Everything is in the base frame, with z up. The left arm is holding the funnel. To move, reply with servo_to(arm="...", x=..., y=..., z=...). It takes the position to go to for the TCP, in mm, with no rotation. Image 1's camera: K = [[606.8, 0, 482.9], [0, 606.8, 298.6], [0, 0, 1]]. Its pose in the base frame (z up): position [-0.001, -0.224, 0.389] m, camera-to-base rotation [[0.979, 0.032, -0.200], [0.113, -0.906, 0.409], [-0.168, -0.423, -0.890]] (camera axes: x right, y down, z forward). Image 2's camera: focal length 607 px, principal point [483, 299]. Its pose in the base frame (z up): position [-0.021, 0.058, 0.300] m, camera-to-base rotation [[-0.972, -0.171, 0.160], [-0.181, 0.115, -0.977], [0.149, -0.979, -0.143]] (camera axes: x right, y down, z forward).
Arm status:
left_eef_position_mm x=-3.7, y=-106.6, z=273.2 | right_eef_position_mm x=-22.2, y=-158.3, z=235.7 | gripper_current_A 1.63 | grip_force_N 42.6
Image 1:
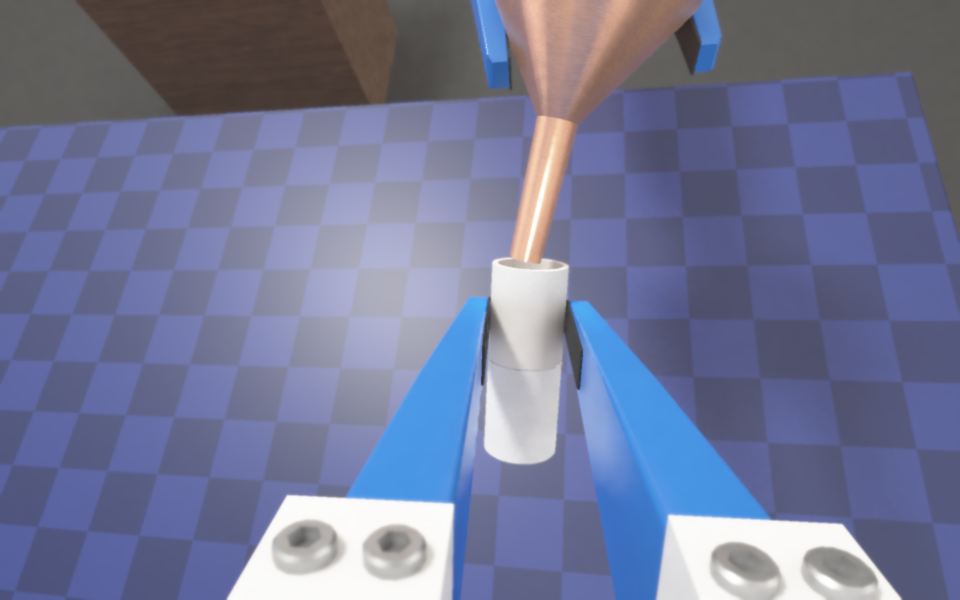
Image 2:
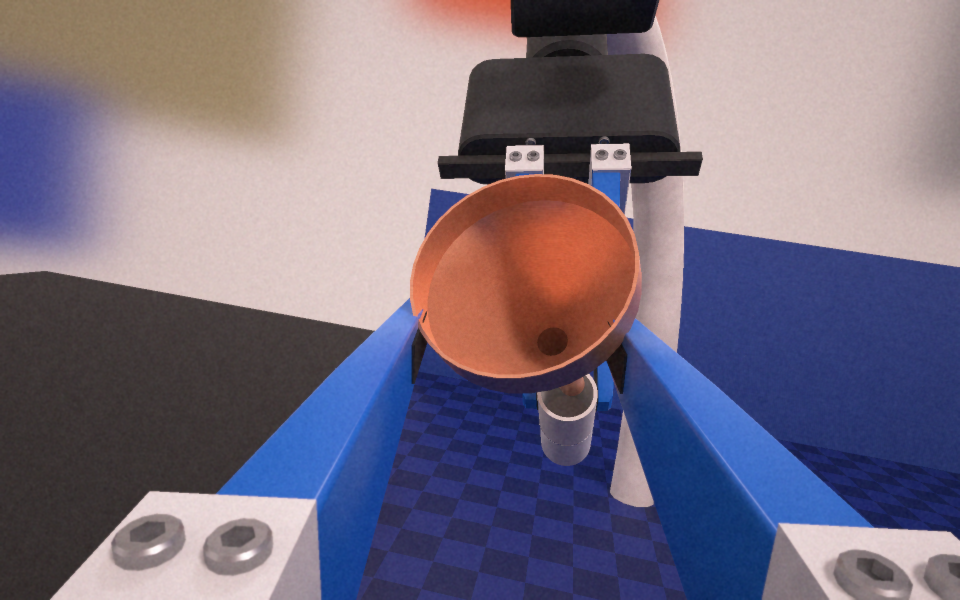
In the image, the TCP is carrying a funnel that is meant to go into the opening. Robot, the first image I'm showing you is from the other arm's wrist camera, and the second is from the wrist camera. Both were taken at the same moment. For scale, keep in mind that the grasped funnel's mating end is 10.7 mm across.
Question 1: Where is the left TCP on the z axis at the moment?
273.2
